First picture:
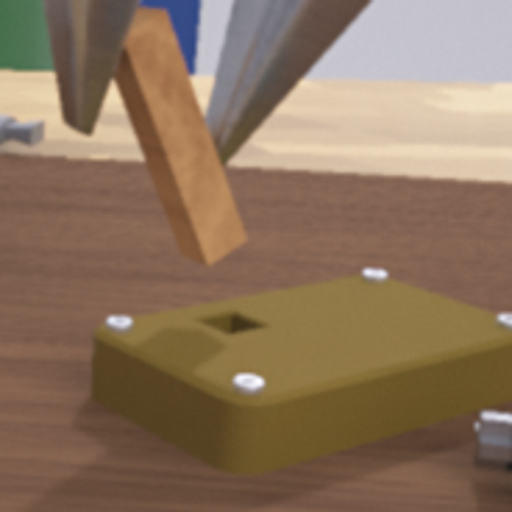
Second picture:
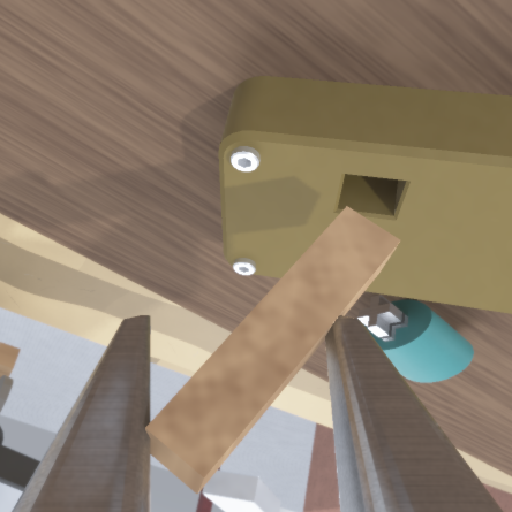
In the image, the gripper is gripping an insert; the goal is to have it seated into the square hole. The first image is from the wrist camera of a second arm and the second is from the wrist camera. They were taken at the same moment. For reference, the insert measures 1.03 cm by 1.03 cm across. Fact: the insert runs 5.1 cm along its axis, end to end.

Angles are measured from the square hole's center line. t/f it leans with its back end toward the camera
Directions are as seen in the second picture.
true
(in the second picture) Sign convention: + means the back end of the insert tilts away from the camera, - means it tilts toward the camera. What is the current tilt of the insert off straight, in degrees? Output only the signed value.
-9
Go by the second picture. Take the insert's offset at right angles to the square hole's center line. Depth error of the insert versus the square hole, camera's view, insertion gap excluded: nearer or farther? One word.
nearer
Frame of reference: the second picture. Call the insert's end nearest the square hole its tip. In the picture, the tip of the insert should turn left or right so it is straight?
left
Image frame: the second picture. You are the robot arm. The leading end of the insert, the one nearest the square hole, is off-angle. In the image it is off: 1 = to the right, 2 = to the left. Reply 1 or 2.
1
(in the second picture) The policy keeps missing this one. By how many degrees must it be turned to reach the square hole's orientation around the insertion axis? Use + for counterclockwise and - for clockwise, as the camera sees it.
8°
